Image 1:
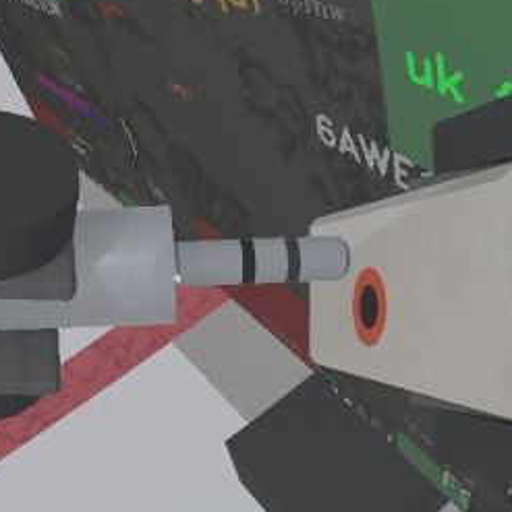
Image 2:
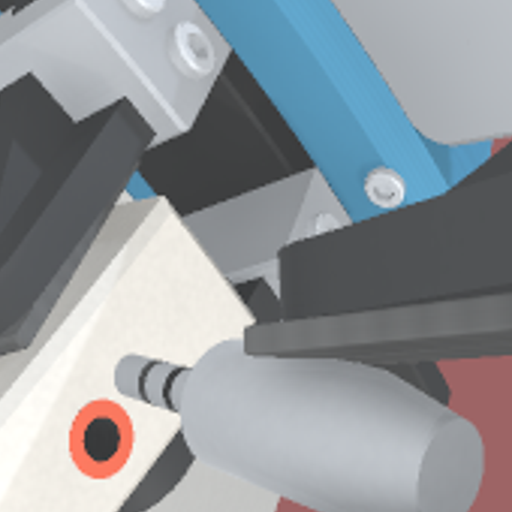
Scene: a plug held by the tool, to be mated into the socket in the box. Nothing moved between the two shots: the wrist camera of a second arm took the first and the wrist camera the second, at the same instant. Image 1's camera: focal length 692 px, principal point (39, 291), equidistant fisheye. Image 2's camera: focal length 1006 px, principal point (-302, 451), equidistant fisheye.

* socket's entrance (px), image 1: (368, 306)
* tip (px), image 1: (345, 257)
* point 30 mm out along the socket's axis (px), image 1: (16, 307)
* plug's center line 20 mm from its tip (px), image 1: (95, 267)
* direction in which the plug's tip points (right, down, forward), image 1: [0.99, -0.04, -0.15]
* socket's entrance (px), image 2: (101, 439)
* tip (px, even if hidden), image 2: (128, 374)
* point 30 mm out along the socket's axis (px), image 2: (365, 483)
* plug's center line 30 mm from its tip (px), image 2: (395, 455)
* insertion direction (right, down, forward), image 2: [-0.20, -0.10, 0.98]
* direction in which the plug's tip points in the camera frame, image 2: [-0.15, -0.22, 0.97]
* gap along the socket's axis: 4.0 mm
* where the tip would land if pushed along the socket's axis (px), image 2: (101, 372)
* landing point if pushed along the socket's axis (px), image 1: (389, 258)

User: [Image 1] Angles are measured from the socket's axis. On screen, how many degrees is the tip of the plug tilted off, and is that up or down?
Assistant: 2°, up

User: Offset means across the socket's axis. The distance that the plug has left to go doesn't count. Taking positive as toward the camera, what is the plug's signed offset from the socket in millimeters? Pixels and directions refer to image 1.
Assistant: +3.9 mm

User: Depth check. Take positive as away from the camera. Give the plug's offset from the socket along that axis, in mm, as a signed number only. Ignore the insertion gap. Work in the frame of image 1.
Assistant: -3.9

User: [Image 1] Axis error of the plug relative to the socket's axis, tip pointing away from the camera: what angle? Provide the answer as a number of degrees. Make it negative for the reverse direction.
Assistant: -7

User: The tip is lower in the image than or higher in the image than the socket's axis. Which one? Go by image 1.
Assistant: higher

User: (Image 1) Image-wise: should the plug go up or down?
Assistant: Down

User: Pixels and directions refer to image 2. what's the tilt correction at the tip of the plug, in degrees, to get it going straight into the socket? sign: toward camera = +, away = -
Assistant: +2°
